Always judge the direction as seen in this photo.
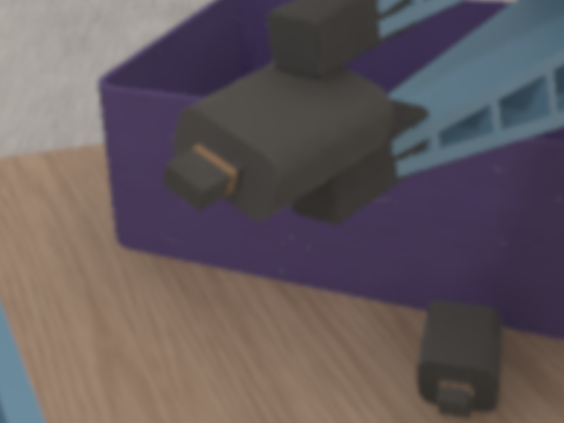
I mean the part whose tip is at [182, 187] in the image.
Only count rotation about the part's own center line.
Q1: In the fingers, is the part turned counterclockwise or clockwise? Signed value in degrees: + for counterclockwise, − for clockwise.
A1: -21

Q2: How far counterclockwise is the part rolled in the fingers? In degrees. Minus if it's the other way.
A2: -21
